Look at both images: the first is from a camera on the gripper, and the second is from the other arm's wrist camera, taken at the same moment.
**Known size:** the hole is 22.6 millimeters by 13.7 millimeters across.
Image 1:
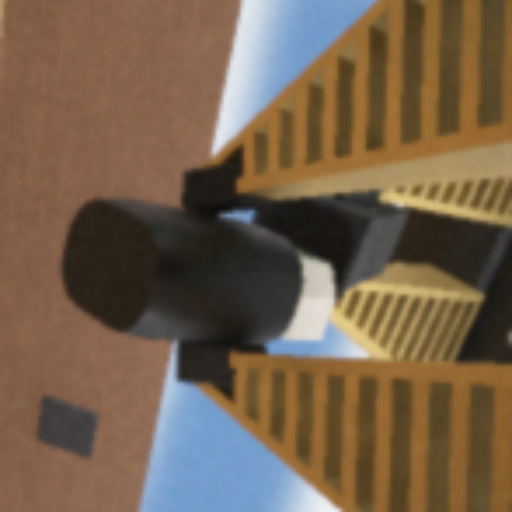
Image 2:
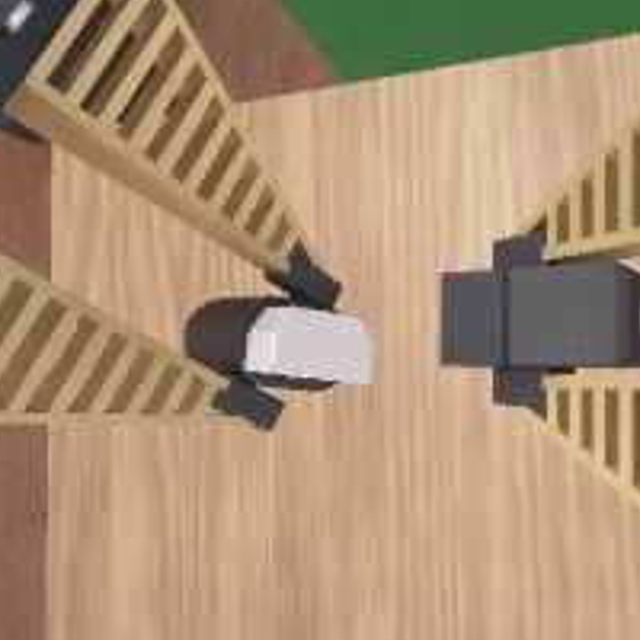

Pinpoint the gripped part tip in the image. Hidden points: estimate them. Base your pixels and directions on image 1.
[289, 285]
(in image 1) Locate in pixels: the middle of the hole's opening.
[304, 233]
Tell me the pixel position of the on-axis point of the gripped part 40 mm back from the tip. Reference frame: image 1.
[120, 265]
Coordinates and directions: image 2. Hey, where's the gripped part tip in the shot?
[326, 345]
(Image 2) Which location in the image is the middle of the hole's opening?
[472, 324]
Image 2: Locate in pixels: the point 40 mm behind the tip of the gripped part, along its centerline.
[238, 342]
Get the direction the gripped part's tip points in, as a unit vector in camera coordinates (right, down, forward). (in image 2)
[0.69, 0.06, -0.72]
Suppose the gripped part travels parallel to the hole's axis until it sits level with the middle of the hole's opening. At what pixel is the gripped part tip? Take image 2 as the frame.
[448, 342]
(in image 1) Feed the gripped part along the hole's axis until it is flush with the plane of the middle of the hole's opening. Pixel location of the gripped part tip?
[336, 267]
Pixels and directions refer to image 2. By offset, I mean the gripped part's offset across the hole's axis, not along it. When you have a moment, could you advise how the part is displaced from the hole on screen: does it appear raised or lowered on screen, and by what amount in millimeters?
Lowered, 3.2 mm
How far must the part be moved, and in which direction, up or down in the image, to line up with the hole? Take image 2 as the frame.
3.2 mm up
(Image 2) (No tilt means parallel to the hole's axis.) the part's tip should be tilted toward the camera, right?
no
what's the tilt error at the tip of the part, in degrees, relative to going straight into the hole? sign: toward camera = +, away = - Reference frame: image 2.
+22°
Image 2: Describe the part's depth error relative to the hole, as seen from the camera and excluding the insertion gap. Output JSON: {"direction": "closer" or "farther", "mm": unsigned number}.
{"direction": "closer", "mm": 9.6}
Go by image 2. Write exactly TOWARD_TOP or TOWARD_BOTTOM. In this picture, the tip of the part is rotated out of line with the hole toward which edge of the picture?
TOWARD_BOTTOM
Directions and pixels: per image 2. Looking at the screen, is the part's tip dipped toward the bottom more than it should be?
Yes
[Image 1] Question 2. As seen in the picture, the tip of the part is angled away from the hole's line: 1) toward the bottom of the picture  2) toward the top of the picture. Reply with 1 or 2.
1
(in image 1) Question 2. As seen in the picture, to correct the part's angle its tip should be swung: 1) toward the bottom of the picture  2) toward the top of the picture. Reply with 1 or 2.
2
